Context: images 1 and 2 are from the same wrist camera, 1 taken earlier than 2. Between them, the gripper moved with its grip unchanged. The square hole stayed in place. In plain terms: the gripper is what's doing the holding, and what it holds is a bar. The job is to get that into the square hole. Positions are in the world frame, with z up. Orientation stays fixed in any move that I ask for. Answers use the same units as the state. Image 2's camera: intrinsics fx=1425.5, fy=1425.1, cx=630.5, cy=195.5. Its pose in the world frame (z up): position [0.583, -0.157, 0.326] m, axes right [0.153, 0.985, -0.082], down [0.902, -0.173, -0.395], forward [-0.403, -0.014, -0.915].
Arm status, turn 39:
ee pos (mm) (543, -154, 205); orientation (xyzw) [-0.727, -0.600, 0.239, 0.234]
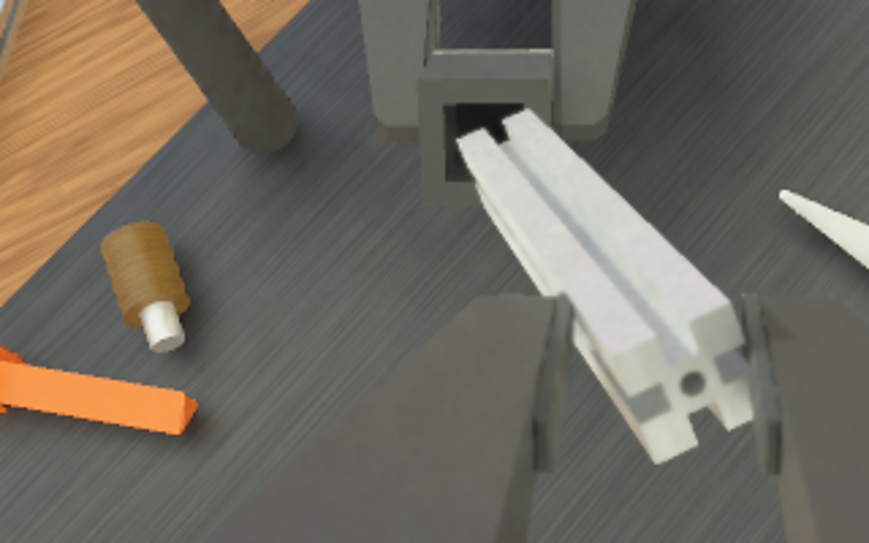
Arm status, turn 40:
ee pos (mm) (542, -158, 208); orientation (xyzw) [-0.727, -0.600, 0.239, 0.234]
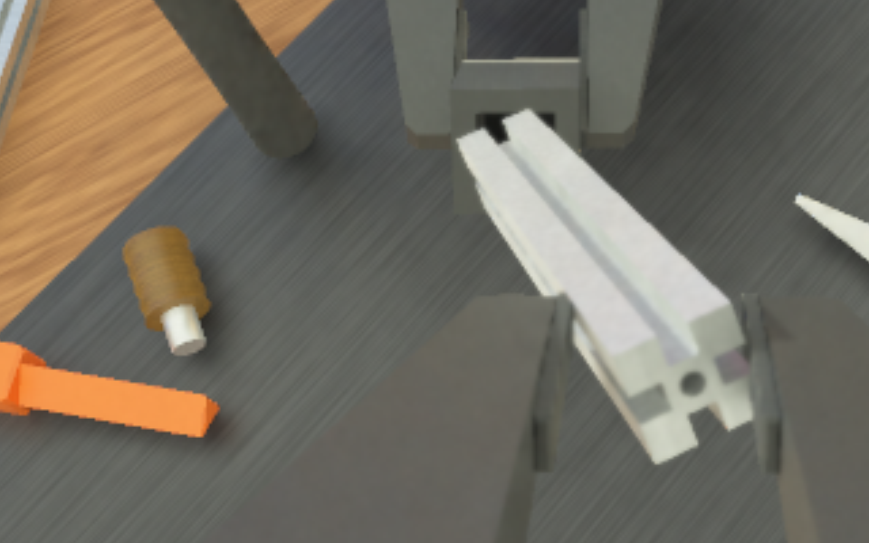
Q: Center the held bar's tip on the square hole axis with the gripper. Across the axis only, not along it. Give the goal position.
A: (545, -158, 206)

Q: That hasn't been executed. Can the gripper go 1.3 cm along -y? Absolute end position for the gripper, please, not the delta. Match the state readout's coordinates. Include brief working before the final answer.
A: Now at (542, -158, 208)
Move by (0, -13, 0)
x: 542 + 0 = 542
y: -158 - 13 = -171
z: 208 + 0 = 208
Answer: (542, -171, 208)
